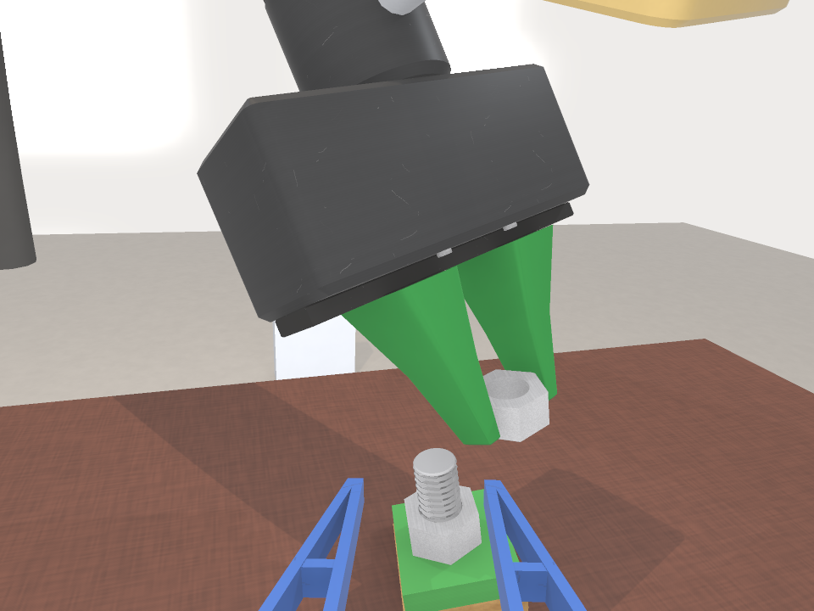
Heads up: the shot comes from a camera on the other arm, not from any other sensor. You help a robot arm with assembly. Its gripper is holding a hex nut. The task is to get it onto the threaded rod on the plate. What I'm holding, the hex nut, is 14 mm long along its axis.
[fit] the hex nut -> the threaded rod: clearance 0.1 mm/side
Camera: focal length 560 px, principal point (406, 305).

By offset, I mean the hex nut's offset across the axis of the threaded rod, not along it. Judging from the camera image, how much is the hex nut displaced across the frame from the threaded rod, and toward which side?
28.3 mm toward the right
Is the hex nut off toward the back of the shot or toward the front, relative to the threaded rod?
Toward the back
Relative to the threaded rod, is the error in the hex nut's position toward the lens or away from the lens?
Away from the lens
